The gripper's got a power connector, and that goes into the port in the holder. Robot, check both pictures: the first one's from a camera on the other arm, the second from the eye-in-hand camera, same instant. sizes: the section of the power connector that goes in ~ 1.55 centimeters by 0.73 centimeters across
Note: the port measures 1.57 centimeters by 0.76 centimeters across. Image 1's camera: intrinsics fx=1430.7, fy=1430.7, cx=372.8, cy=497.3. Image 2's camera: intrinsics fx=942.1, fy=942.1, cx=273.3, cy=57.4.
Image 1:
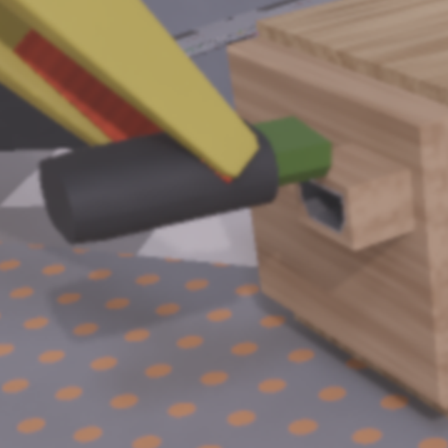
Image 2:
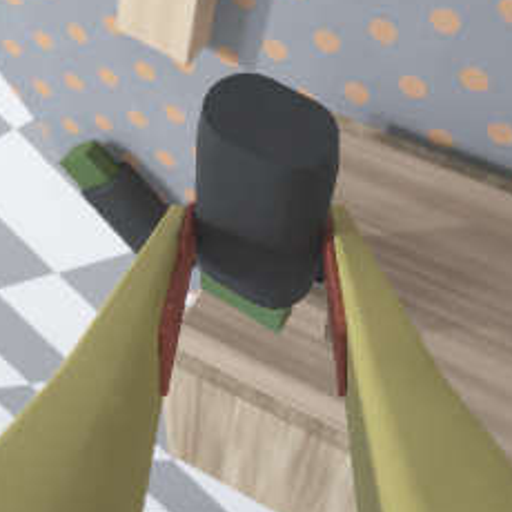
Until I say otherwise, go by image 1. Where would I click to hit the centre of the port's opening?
[322, 205]

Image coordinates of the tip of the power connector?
[314, 147]

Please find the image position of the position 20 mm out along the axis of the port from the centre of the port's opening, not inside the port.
[229, 234]

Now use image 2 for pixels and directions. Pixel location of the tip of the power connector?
[250, 294]

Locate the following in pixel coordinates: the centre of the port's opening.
[291, 251]

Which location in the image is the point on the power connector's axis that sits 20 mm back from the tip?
[257, 234]

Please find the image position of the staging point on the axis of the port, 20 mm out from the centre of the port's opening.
[295, 181]

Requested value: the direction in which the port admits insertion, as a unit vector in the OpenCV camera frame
[-0.02, 0.72, 0.70]

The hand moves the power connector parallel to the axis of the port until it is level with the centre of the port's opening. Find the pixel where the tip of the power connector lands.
[250, 299]

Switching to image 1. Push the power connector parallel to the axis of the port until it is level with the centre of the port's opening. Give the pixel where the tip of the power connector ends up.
[320, 145]

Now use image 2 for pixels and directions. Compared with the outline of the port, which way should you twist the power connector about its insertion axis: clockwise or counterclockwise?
Twist it counterclockwise.

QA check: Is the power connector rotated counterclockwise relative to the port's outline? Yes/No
No

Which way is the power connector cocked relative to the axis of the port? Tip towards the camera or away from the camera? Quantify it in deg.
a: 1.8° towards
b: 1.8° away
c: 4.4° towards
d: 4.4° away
d

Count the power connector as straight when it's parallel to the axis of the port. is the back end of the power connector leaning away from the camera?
no

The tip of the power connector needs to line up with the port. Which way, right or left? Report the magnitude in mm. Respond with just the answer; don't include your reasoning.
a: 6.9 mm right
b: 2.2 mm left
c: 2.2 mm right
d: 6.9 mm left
a

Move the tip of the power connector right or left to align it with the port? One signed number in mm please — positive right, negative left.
6.9

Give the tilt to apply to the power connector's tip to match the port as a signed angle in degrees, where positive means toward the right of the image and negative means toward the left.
+3.0°

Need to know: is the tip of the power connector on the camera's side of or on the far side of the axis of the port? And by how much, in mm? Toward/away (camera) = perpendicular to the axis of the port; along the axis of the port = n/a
10.1 mm to the camera's side

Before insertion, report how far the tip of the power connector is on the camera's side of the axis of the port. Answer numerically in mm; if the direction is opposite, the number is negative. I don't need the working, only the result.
10.1

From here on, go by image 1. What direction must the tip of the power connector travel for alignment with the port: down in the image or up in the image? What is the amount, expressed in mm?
10.5 mm down

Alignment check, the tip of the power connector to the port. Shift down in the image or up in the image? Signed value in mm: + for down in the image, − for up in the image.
10.5
